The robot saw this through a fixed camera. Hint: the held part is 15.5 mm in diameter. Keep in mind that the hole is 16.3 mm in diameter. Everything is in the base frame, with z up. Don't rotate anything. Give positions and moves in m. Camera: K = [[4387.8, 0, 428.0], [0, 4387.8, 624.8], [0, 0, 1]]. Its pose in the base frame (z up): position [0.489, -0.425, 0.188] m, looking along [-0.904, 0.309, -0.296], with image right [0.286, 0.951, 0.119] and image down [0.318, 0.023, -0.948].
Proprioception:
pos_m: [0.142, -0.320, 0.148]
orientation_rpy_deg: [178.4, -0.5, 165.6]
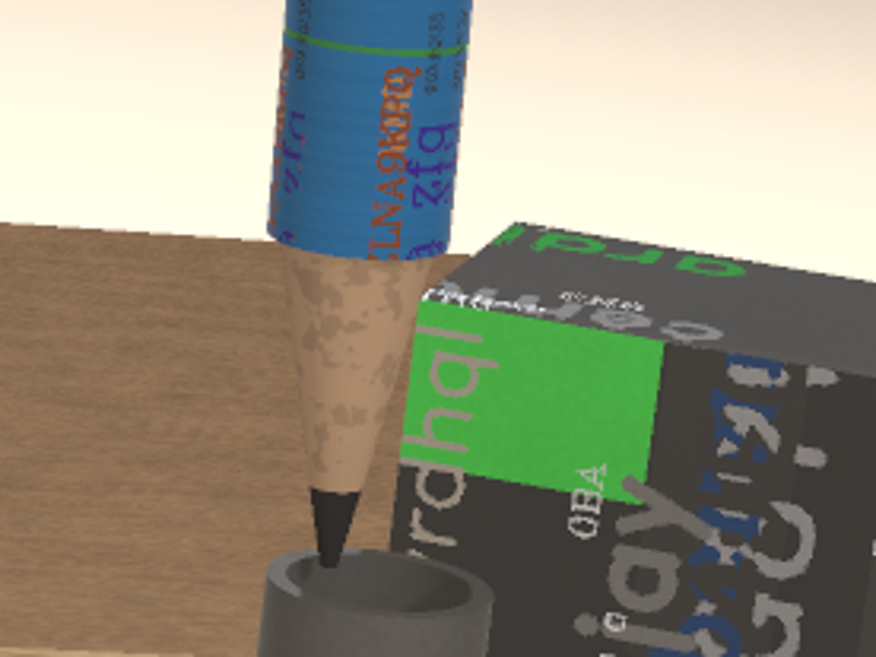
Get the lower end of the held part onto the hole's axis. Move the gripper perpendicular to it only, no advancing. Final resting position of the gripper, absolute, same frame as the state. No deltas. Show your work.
Now at [0.142, -0.320, 0.148]
Move by [0.004, 0.004, 0.000]
x: 0.142 + 0.004 = 0.146
y: -0.320 + 0.004 = -0.316
z: 0.148 + 0.000 = 0.148
So: [0.146, -0.316, 0.148]
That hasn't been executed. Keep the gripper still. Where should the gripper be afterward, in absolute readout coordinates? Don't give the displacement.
[0.142, -0.320, 0.148]
